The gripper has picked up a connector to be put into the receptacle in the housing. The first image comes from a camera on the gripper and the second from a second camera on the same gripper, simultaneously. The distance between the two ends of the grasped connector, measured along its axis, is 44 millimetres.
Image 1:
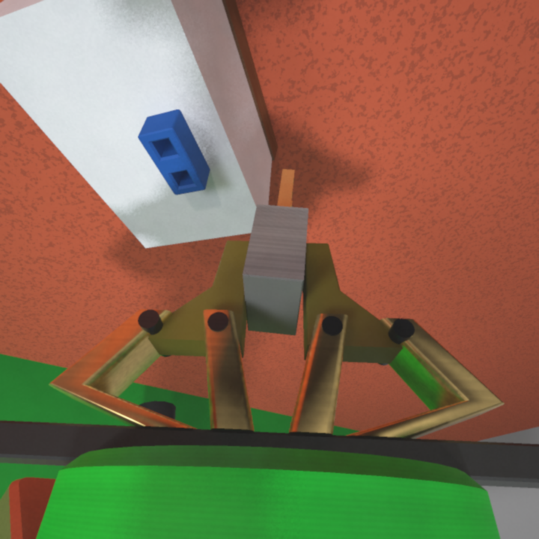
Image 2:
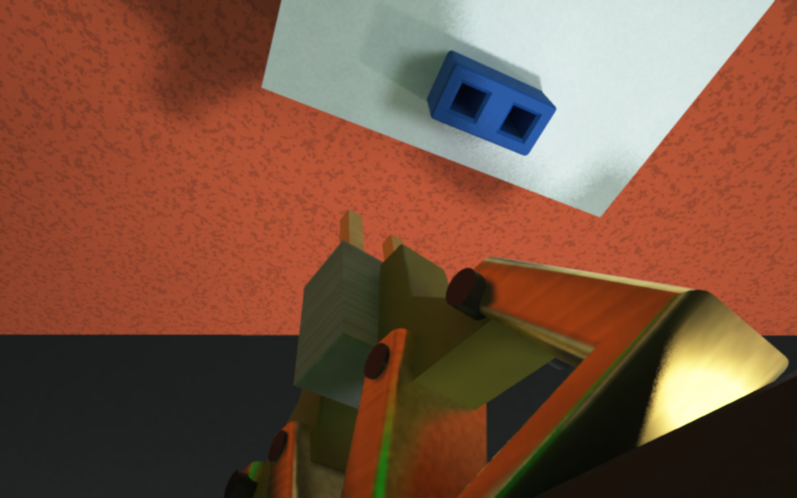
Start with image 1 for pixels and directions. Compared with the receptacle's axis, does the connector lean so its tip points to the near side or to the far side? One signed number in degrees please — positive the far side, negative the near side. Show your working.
Tip at (287, 190)
30 mm back along its center line: (278, 262)
If it were straight, that would be at (284, 266)
The difference has a component of 2.1 px to the near side
At about 2.33 px/mm, that's 2.1 / 2.33 = 0.9 mm
Its back end leans asin(0.9 / 30) = 2° that way, so its tip points to the far side
So: 2
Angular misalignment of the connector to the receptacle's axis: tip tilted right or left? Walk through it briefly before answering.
Tip at (287, 190)
30 mm back along its center line: (278, 262)
If it were straight, that would be at (284, 266)
The difference has a component of 7.6 px left
At about 3.69 px/mm, that's 7.6 / 3.69 = 2.1 mm
Its back end leans asin(2.1 / 30) = 4° that way, so its tip points right
So: Right
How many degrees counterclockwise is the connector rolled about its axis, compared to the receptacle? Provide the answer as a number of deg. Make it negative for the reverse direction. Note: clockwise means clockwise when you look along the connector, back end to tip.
-15
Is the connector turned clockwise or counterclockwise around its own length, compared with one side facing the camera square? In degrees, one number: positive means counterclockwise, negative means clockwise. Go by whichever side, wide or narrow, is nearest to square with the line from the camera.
3
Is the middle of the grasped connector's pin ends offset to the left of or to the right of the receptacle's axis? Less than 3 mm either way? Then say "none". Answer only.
Right
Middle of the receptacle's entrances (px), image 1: (173, 165)
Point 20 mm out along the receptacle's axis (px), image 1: (158, 210)
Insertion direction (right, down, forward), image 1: [0.06, -0.81, 0.58]
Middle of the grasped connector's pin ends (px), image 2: (372, 230)
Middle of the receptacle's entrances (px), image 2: (493, 113)
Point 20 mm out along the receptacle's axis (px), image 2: (517, 154)
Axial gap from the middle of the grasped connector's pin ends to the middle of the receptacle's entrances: 4.5 mm
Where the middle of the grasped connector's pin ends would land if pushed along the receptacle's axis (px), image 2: (372, 220)
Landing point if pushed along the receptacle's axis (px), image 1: (287, 180)
